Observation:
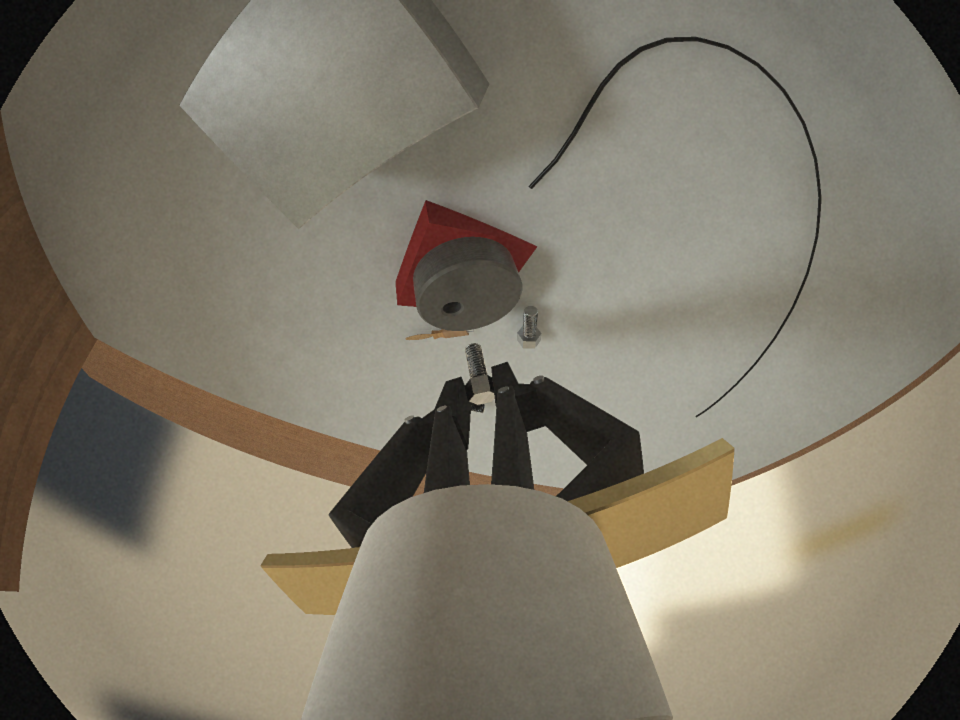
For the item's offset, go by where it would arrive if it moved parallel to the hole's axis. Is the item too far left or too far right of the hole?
right
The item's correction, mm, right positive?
-6.7 mm
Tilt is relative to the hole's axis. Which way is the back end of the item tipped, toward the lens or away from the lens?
Toward the lens
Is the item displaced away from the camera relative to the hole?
Yes
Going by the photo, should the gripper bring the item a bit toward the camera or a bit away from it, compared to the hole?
A bit toward the camera, 12.4 mm.
